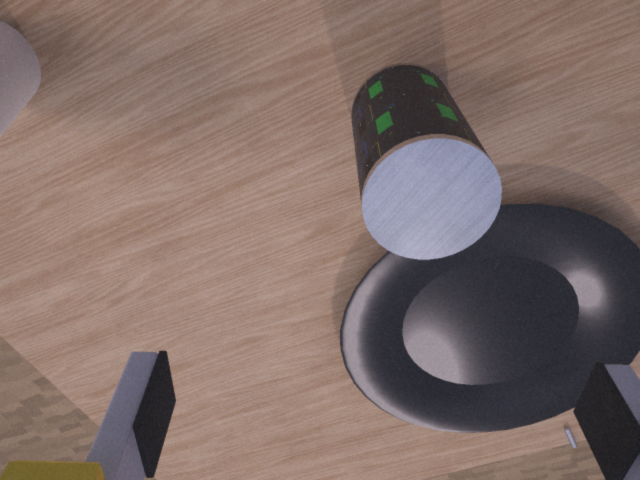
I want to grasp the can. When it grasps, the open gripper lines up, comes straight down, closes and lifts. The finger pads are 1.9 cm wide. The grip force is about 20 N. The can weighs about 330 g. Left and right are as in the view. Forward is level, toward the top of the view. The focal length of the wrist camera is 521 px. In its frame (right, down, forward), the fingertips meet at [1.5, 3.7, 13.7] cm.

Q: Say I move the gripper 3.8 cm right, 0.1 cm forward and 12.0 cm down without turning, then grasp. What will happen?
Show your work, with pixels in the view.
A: Open fingertips: [320, 170] and [558, 177]
Their height above the table: 12.5 cm
Way in: clear.
Between the pads: nothing. They close 0.3 cm short of it.
Answer: The fingers miss it, and close on air.
